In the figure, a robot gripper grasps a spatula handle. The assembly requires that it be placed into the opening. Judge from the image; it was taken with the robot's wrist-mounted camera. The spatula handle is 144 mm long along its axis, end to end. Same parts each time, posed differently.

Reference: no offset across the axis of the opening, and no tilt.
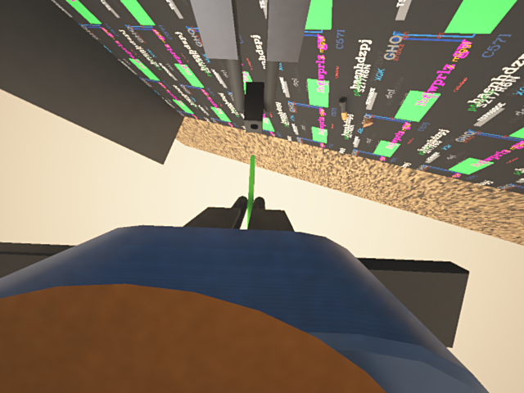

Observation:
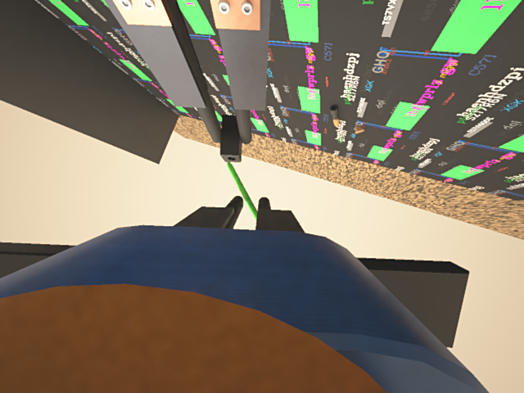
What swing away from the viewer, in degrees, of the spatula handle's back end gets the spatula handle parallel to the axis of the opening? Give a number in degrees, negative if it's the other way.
21
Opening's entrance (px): [231, 158]

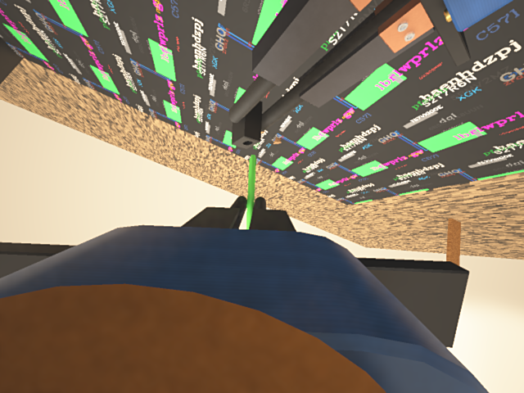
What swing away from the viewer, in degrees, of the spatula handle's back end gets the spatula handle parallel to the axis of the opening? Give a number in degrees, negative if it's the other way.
0
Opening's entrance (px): [247, 143]

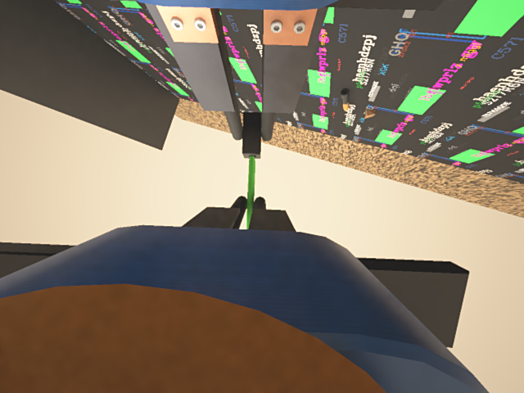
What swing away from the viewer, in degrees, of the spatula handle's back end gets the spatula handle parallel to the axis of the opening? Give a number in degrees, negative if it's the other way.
15
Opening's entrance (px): [252, 156]

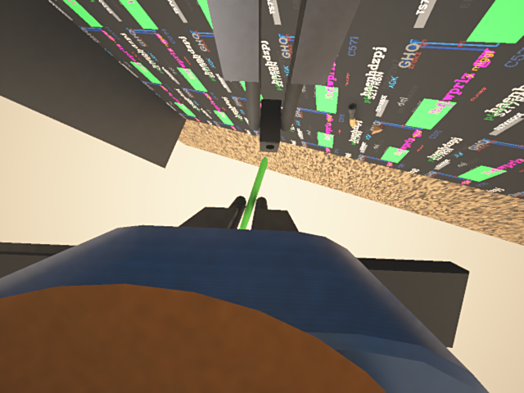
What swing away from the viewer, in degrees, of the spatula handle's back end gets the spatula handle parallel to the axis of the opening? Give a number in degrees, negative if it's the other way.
4
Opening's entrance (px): [270, 147]

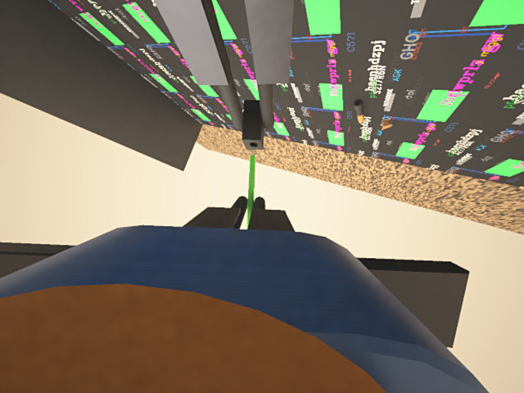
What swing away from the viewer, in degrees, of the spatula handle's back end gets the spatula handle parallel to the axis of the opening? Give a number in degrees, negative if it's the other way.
0
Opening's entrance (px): [253, 144]
